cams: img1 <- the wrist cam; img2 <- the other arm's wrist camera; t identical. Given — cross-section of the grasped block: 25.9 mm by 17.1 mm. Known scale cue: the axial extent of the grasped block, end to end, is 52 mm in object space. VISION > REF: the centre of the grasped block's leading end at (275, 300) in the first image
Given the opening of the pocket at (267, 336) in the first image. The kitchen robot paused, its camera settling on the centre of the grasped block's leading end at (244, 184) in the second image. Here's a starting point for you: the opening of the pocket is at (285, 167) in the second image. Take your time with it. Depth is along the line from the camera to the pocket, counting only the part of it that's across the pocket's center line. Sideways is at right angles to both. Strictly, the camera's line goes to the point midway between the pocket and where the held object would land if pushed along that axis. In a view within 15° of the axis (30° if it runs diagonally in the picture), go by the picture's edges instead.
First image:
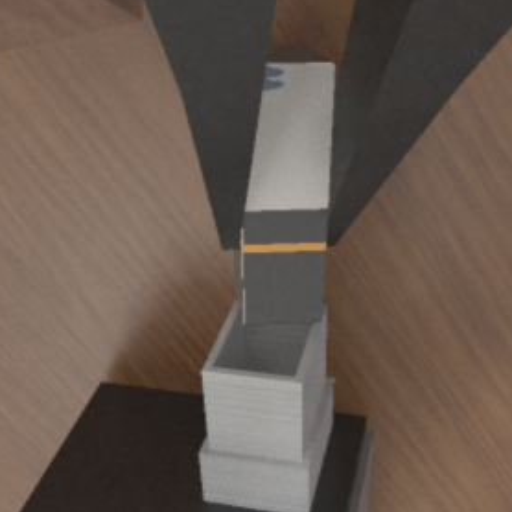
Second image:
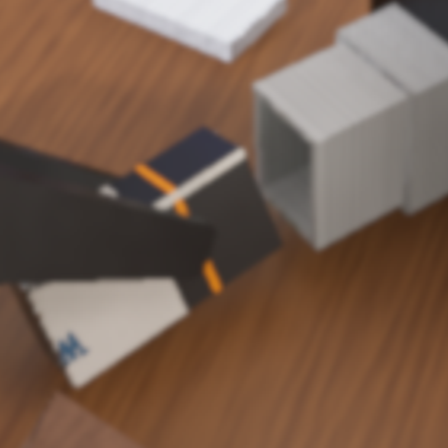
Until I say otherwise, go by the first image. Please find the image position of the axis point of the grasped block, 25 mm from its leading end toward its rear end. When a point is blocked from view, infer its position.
(277, 192)
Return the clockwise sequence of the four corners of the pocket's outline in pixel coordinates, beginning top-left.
(243, 300), (318, 308), (295, 377), (212, 366)
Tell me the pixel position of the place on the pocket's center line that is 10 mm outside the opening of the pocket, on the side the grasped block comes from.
(266, 300)
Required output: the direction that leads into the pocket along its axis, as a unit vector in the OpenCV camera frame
[0.04, 0.77, 0.64]
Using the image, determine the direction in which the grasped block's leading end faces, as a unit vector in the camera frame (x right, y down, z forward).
[0.00, 0.86, 0.51]
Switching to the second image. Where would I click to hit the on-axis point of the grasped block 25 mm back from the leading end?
(147, 248)
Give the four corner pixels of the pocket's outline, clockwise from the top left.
(258, 95), (311, 144), (311, 238), (261, 189)
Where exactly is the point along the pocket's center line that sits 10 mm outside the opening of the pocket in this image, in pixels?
(247, 186)
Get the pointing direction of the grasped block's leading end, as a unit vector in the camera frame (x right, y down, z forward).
[0.79, -0.47, 0.38]
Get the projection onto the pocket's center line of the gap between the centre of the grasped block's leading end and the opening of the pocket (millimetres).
9.5
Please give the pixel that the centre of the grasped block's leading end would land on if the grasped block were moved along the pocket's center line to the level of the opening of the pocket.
(280, 166)
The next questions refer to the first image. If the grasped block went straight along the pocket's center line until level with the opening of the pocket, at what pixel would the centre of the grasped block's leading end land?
(276, 334)
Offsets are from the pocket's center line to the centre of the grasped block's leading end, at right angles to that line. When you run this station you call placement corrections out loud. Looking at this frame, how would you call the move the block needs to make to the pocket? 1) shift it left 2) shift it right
1
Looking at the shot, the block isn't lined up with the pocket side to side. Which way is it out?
Right
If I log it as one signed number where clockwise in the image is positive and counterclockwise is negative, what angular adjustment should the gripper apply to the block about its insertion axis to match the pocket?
19.7°
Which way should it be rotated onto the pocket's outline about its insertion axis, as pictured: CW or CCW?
CW
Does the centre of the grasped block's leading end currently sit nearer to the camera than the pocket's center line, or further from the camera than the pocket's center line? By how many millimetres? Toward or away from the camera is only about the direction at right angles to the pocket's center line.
0.6 mm further
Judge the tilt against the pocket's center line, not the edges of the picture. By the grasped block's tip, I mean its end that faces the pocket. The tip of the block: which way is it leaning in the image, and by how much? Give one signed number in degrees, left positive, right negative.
2.0°
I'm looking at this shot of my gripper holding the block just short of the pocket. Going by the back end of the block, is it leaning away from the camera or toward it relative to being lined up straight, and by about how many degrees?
Away from the camera, 9.1°
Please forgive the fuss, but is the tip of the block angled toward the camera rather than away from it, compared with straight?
Yes
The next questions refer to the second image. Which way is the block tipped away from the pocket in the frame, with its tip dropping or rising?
rising
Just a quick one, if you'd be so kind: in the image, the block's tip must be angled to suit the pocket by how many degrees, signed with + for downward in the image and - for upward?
+6.2°
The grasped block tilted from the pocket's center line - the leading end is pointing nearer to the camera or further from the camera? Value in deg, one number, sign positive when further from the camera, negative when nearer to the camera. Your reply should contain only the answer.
-7.0
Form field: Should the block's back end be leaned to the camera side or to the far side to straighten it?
The back end should be leaned 7.0° to the camera side.
